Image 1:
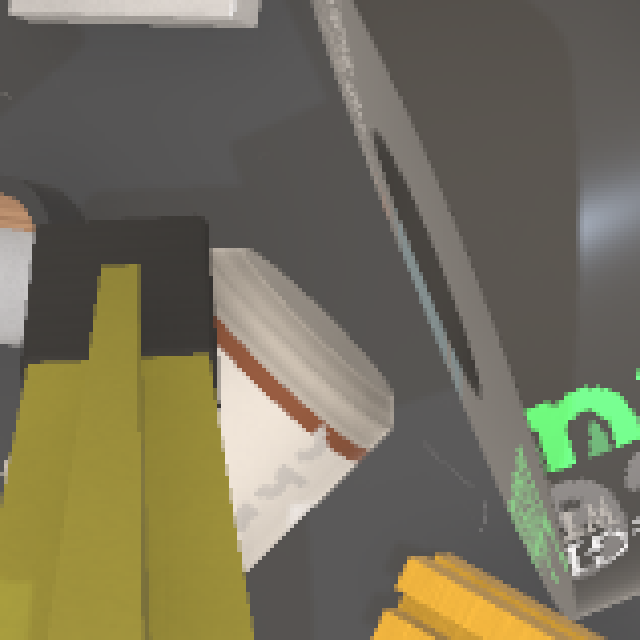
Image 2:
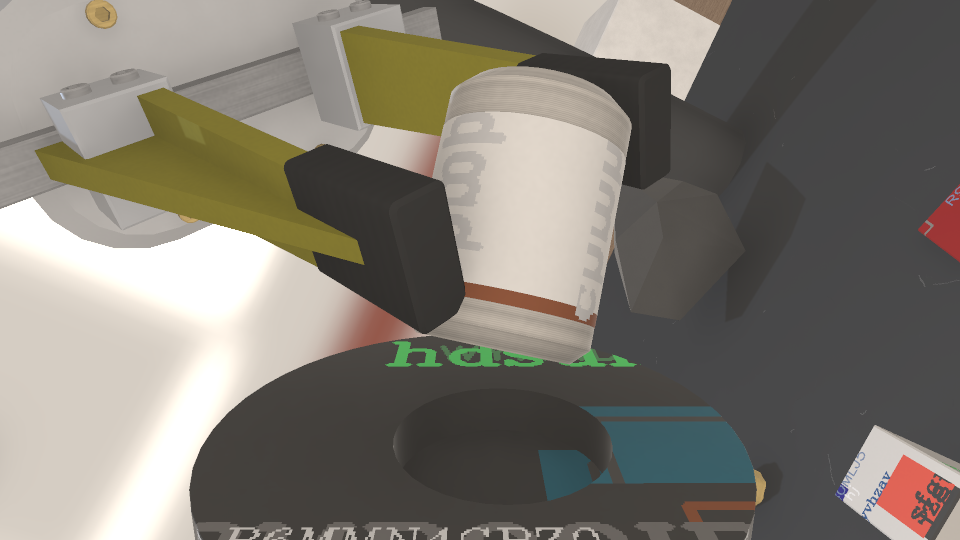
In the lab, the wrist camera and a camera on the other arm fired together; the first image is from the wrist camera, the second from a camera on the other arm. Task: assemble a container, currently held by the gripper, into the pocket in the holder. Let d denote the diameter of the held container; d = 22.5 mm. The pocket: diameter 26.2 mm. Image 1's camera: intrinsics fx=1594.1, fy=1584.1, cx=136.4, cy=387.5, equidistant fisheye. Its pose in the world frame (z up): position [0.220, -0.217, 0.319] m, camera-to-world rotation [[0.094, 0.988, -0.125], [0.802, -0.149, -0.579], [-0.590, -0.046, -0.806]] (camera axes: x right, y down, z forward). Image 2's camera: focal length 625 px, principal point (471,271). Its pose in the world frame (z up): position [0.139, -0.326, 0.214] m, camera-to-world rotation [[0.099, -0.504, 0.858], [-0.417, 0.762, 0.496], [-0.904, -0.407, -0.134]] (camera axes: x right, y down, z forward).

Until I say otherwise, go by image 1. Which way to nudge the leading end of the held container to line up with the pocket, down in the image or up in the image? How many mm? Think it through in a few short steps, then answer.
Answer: Leading end at (319,321), pocket at (427,263)
Gap along the axis ≈ 10.8 mm
Pushed straight in, it lands at (433,276)
Its miss has a component of 14.9 px down in the image
Scale that way ≈ 11.3 px/mm
Offset = 14.9 / 11.3 = 1.3 mm
Final answer: 1.3 mm up

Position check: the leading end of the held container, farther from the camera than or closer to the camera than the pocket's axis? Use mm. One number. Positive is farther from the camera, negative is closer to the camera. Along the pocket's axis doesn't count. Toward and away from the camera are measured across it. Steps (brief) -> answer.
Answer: Image 1: leading end at (319,321), pocket at (427,263)
Image 2: leading end at (492,348), pocket at (502,436)
Let g be the gap along the axis, d the offset away from image 1's camera, and s the offset downward in image 1
s ≈ 1.3 mm
In image 1 it looks 10.7 mm out along the axis: 1.0 g + 0.07 d = 10.7
In image 2 it looks -1.3 mm across the axis (right is positive): 0.98 d + 0.21 s = -1.3
Solving: g = 10.8 mm, d = -1.6 mm
Final answer: -1.6

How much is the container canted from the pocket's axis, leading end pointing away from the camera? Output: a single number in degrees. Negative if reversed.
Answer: -6

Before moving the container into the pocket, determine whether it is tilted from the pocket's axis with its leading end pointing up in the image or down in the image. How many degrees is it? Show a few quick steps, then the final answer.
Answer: Leading end at (319,321)
10 mm back along its center line: (240,400)
If it were straight, that would be at (213,362)
The difference has a component of 45.5 px down in the image
At about 11.26 px/mm, that's 45.5 / 11.26 = 4.0 mm
Its back end leans asin(4.0 / 10) = 24° that way, so its leading end points up in the image
Final answer: 24 degrees up
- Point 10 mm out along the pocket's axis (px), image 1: (322,303)
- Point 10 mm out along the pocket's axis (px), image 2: (503,360)
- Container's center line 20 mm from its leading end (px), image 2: (525,186)
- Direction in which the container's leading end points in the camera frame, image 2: [-0.20, 0.97, -0.11]
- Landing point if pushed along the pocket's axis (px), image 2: (491,429)
